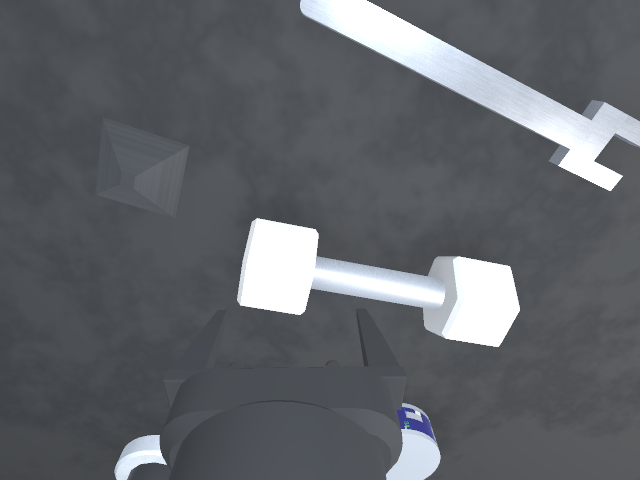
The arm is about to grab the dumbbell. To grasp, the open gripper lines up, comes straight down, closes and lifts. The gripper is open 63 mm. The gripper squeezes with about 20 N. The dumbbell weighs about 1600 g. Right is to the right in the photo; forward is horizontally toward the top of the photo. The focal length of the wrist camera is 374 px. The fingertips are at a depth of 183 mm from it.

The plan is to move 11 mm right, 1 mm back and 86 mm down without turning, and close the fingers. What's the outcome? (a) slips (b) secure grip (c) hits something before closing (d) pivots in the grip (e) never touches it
c
